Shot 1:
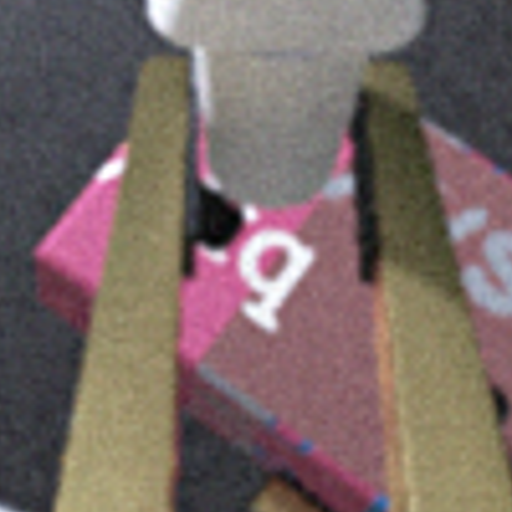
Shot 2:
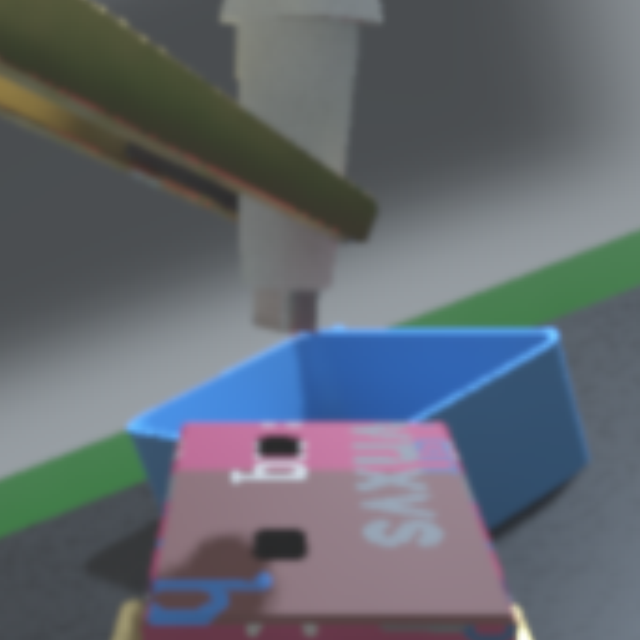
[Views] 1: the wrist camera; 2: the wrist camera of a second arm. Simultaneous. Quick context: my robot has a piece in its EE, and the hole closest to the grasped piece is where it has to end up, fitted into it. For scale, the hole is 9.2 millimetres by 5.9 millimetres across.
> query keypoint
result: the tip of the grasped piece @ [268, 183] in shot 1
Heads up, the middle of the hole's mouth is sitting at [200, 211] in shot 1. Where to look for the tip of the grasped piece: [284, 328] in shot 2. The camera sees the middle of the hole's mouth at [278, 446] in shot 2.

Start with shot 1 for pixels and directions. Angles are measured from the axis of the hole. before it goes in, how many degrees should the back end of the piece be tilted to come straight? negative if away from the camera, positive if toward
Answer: +4°
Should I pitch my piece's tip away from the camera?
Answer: Yes.
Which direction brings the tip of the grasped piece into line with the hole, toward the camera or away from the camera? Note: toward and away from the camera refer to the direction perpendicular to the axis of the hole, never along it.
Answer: away
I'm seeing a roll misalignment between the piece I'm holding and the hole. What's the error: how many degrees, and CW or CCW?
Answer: 35° CCW
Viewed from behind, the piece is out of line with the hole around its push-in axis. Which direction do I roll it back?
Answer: Clockwise
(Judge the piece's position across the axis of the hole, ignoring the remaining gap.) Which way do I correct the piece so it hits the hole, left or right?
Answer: left
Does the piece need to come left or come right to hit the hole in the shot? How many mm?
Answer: Left, 5.7 mm
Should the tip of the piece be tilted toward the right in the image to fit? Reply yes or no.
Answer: no
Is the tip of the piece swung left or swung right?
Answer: It's swung right.
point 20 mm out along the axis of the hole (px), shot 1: [215, 135]
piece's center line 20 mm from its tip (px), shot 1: [278, 74]
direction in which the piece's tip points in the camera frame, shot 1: [-0.03, 0.53, 0.85]
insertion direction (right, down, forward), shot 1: [-0.09, 0.45, 0.89]
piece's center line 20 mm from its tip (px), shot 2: [292, 149]
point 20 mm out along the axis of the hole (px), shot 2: [279, 288]
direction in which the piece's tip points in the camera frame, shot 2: [-0.05, 0.94, 0.32]
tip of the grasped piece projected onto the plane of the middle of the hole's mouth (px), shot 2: [282, 462]
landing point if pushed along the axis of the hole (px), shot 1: [252, 242]
